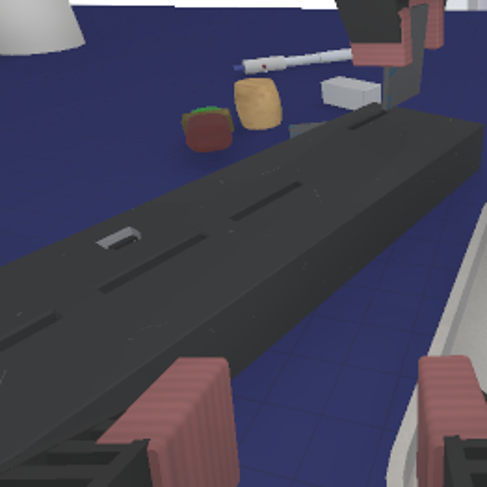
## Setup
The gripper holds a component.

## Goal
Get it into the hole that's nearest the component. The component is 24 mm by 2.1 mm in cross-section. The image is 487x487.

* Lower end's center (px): (401, 101)
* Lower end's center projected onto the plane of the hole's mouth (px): (401, 125)
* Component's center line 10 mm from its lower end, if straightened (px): (401, 73)
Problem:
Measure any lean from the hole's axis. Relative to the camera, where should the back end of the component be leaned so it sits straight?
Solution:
Away from the camera
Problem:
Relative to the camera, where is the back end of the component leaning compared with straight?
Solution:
Toward the camera
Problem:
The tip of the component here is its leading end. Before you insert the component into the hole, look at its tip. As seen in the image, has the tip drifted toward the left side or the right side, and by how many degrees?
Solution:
The left side, 5.3 degrees
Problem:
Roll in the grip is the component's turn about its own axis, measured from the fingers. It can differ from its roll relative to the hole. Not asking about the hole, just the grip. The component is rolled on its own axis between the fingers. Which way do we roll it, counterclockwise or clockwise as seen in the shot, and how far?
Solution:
Counterclockwise, 7.7°
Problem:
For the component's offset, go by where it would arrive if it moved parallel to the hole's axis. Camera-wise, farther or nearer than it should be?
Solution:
Nearer
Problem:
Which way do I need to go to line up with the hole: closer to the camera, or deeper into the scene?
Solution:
Deeper into the scene.
